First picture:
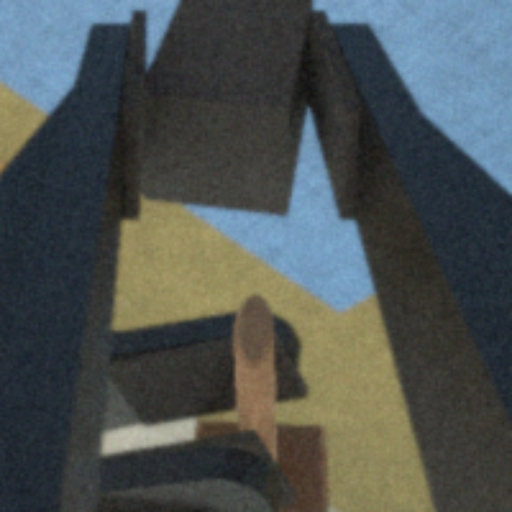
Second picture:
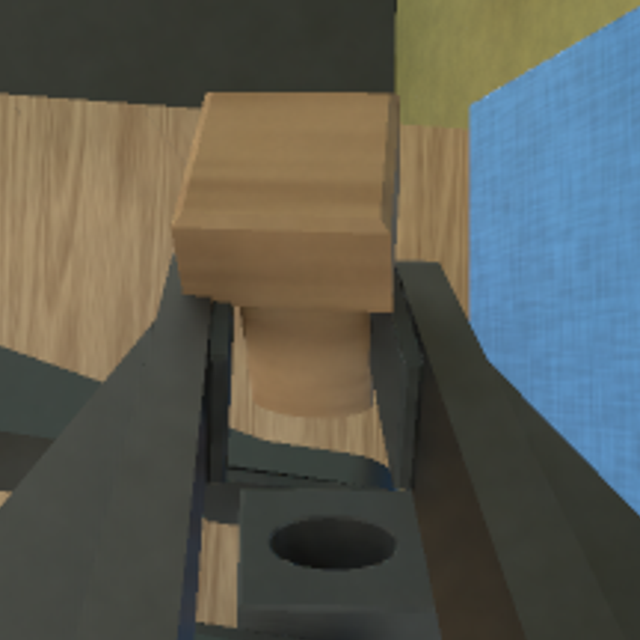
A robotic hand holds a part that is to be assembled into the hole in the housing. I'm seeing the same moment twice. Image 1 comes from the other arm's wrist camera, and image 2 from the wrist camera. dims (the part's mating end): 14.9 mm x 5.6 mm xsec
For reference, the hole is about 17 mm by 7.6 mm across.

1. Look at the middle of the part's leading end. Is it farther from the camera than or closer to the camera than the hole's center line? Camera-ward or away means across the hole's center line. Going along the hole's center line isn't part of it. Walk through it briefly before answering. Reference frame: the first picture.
The first picture: tip at (253, 326), hole at (236, 148)
The second picture: tip at (312, 402), hole at (333, 542)
Let g be the gap along the axis, d the offset away from the first picture's camera, and s the offset to the right in the first picture
s ≈ 2.2 mm
In the first picture it looks 24.6 mm out along the axis: 0.81 g - 0.59 d + 0.01 s = 24.6
In the second picture it looks -3.5 mm across the axis (right is positive): 1.0 d + 0.08 s = -3.5
Solving: g = 27.7 mm, d = -3.7 mm
Answer: closer
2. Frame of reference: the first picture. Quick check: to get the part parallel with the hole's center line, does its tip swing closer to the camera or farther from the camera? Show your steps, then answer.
Tip at (253, 326)
10 mm back along its center line: (255, 381)
If it were straight, that would be at (253, 377)
The difference has a component of 4.3 px closer to the camera
At about 5.57 px/mm, that's 4.3 / 5.57 = 0.8 mm
Its tail end leans asin(0.8 / 10) = 5° that way, so its tip points farther from the camera
Answer: closer
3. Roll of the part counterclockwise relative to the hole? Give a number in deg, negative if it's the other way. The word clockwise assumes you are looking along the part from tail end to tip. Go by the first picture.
-7
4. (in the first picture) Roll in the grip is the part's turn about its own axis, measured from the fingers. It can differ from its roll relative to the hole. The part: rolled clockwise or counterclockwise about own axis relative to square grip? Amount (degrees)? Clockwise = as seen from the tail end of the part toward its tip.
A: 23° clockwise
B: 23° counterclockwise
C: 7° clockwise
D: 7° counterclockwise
C
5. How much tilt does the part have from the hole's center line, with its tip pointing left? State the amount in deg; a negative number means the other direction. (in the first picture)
+1
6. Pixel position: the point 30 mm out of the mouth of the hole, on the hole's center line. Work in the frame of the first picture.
(238, 317)
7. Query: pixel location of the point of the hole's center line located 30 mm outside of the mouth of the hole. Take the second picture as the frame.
(340, 411)
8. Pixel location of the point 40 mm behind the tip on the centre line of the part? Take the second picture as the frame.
(290, 151)
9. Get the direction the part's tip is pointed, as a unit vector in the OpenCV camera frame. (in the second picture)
[0.10, 0.75, 0.65]
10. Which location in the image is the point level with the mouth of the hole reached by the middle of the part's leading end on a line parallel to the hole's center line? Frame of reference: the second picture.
(309, 523)
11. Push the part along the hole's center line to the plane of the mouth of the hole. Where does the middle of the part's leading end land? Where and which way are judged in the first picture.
(253, 165)
